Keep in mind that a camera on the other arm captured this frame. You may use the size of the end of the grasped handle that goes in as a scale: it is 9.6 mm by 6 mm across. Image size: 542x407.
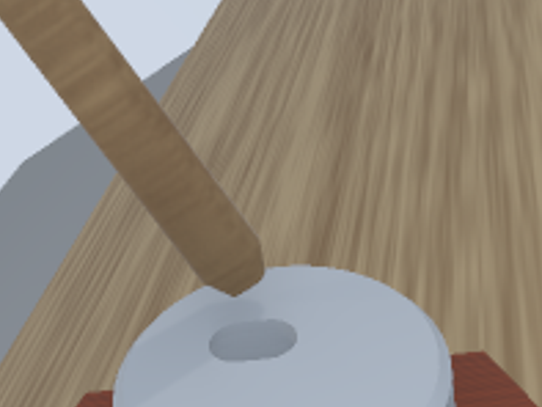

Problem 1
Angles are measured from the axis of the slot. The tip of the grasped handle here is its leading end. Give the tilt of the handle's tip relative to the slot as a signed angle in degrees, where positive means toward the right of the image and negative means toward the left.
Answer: +28.7°
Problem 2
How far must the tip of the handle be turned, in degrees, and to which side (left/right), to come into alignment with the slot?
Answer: 28.7 degrees, left
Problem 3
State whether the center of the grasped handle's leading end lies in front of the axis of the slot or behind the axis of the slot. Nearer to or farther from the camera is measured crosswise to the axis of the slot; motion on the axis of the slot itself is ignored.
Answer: behind
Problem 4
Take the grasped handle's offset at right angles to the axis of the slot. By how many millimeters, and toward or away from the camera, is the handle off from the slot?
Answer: 8 mm away from the camera.
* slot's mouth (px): (253, 340)
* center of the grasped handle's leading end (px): (247, 281)
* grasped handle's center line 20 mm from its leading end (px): (159, 166)
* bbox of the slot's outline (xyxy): [209, 319, 297, 361]
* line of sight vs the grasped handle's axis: 63.9°
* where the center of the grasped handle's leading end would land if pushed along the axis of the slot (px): (249, 300)
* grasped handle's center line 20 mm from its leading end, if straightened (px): (230, 139)
